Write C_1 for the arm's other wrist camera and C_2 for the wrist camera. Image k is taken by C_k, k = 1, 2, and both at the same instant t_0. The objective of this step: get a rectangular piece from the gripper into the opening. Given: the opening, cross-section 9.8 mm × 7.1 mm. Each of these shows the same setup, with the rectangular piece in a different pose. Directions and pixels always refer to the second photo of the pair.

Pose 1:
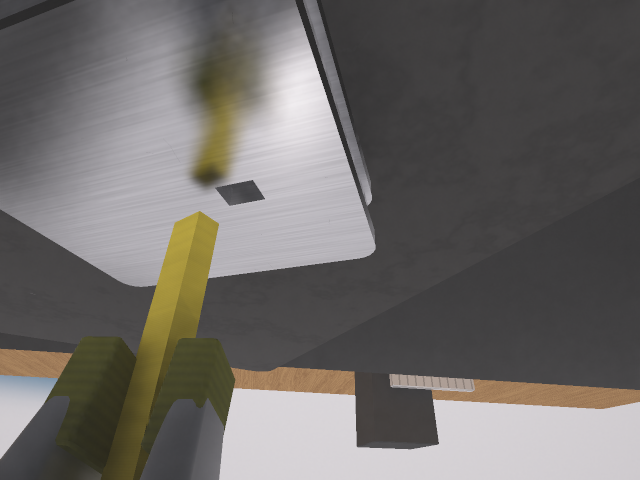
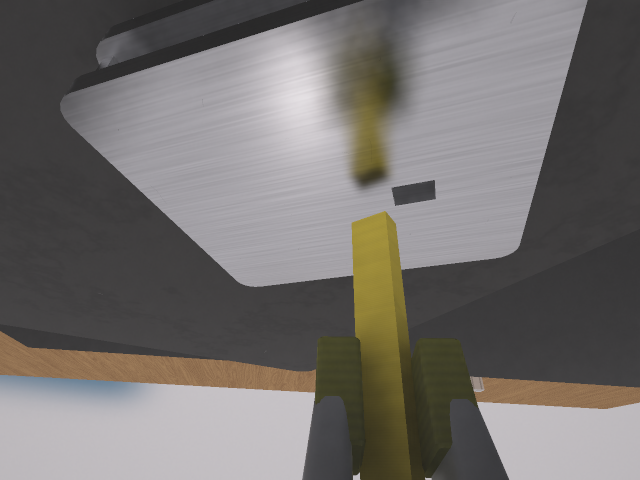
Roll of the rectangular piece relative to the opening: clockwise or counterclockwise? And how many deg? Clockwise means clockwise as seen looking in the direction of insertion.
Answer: Counterclockwise, 16 degrees
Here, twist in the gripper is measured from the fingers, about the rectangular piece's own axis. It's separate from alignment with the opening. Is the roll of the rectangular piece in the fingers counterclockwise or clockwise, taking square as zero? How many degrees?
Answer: Counterclockwise, 31 degrees
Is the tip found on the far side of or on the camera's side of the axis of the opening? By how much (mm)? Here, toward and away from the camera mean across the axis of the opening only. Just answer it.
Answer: Far side, 0.2 mm
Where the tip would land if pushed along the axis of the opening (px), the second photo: [372, 199]
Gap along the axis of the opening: 7.1 mm

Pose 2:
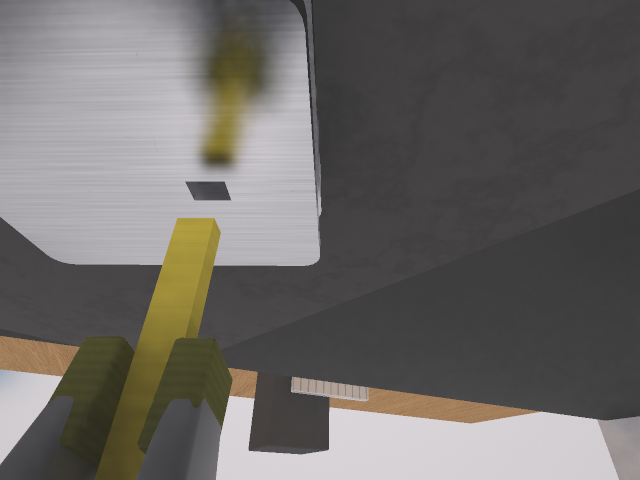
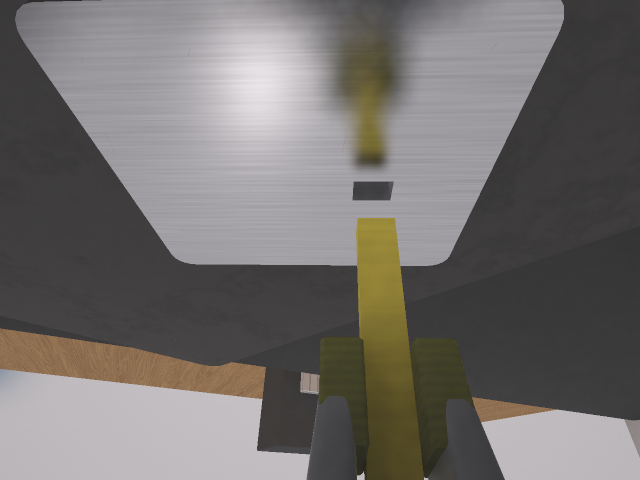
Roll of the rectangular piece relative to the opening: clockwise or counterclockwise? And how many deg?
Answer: 0 degrees
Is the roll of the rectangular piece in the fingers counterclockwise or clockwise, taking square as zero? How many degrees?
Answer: 0 degrees
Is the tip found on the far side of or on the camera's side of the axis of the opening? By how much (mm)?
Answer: 0.0 mm
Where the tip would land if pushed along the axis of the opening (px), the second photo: [372, 191]
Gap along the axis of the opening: 10.8 mm

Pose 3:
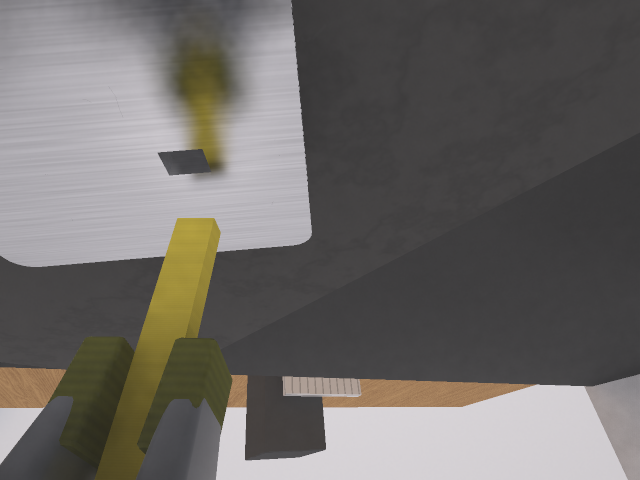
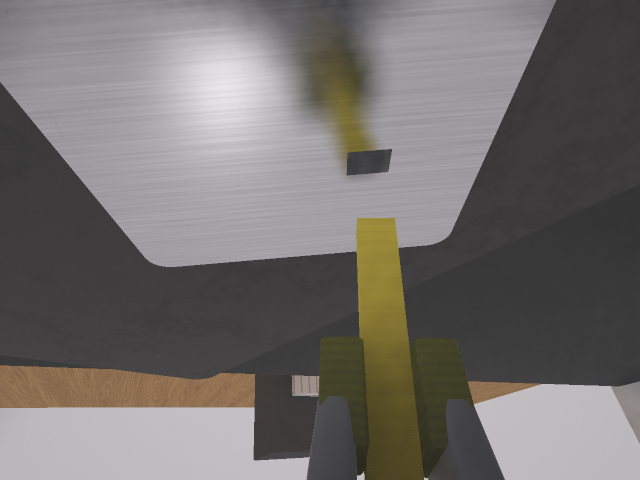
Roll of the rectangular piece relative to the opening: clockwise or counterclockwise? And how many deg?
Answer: 0 degrees
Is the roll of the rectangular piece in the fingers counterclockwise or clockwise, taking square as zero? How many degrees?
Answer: 0 degrees
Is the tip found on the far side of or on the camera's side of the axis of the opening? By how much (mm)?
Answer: Far side, 11.1 mm
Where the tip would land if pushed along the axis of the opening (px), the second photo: [368, 195]
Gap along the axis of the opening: 9.5 mm

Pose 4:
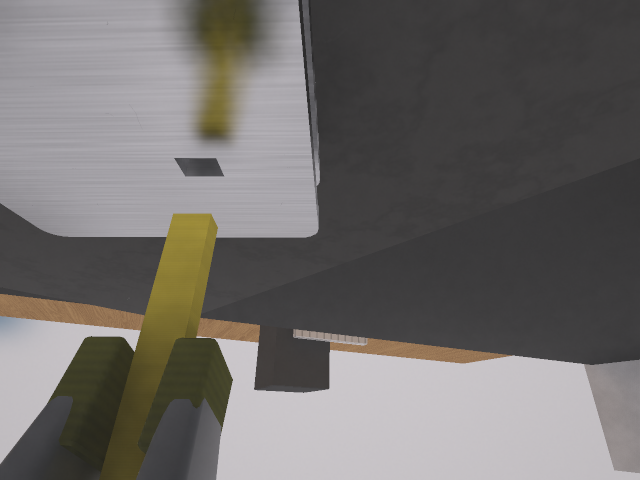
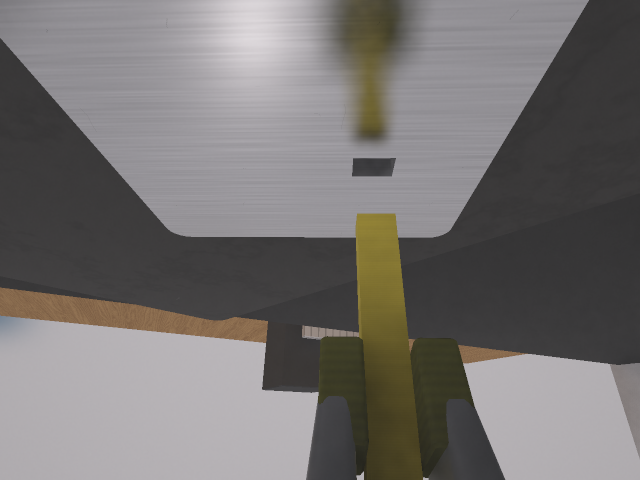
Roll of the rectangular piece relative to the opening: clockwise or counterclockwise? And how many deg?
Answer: Clockwise, 1 degree
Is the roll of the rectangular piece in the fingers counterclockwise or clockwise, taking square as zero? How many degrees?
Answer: Clockwise, 1 degree
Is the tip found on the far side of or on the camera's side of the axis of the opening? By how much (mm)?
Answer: Far side, 3.4 mm
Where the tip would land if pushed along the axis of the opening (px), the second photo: [372, 175]
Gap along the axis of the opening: 12.7 mm

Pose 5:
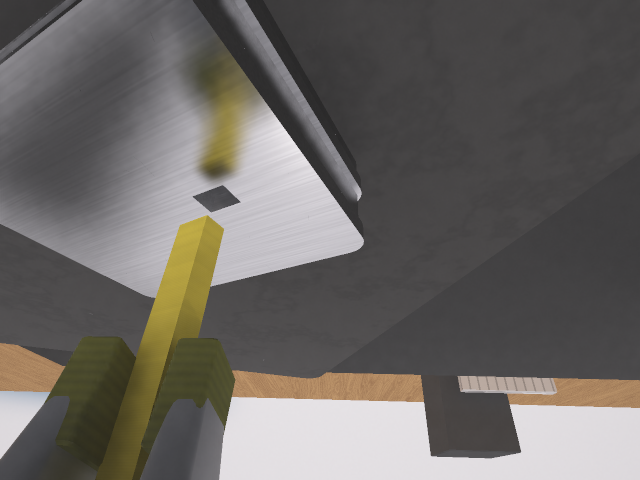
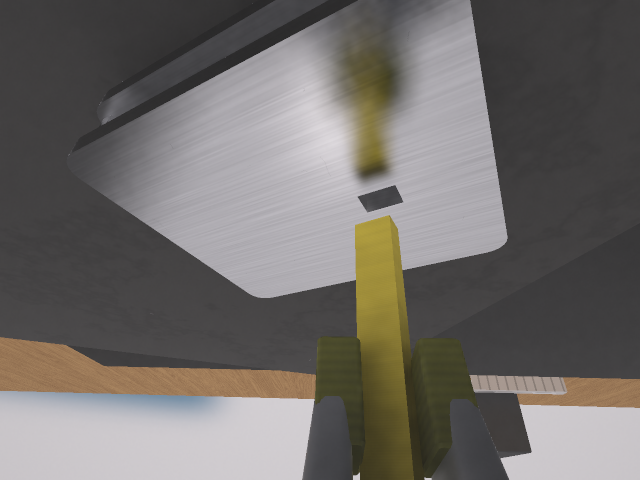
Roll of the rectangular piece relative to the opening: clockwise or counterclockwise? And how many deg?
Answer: Counterclockwise, 1 degree
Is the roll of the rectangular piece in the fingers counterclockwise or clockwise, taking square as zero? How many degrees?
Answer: Counterclockwise, 27 degrees
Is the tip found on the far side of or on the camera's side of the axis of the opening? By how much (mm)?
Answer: Camera's side, 0.7 mm
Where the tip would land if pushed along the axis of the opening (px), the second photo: [374, 198]
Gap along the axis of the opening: 9.1 mm
